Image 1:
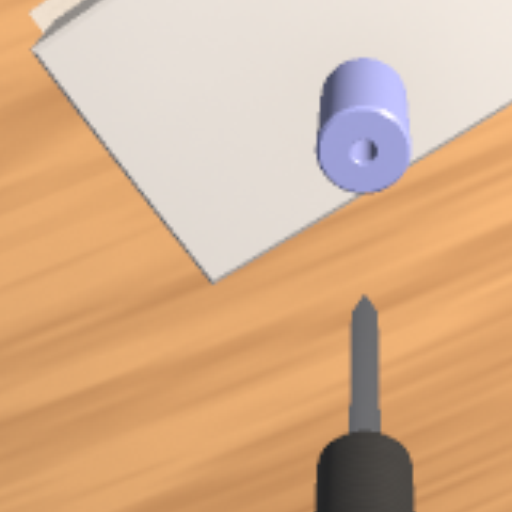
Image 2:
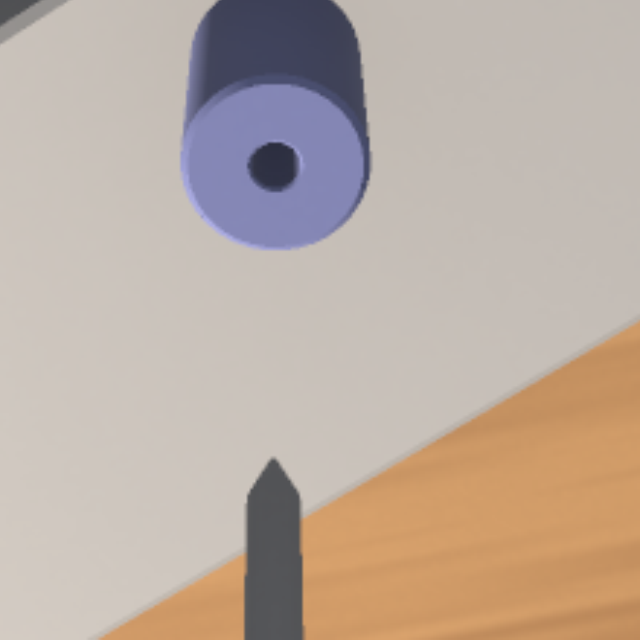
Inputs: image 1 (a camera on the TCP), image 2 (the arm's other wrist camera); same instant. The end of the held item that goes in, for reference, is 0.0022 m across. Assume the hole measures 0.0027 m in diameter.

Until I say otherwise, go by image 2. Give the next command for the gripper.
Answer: It's lined up and straight, so push it straight in.
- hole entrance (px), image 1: [363, 151]
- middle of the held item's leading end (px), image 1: [364, 296]
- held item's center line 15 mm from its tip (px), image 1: [364, 394]
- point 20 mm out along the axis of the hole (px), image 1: [363, 233]
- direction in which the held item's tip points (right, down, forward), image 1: [0.00, -0.29, 0.96]
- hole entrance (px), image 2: [275, 166]
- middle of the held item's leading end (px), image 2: [273, 461]
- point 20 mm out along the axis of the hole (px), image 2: [276, 330]
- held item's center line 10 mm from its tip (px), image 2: [273, 592]
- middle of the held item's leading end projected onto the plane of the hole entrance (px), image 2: [273, 166]
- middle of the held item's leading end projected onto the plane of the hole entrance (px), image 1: [364, 151]
